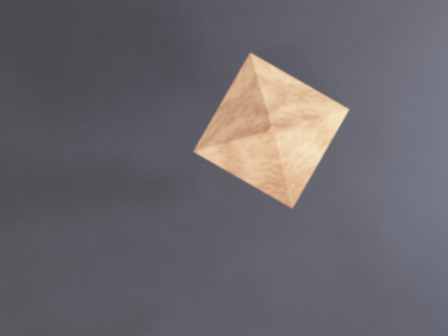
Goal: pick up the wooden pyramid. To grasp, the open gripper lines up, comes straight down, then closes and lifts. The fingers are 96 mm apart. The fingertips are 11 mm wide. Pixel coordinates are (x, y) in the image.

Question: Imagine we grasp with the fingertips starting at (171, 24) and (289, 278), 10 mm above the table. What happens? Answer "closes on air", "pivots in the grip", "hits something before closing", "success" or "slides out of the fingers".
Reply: slides out of the fingers
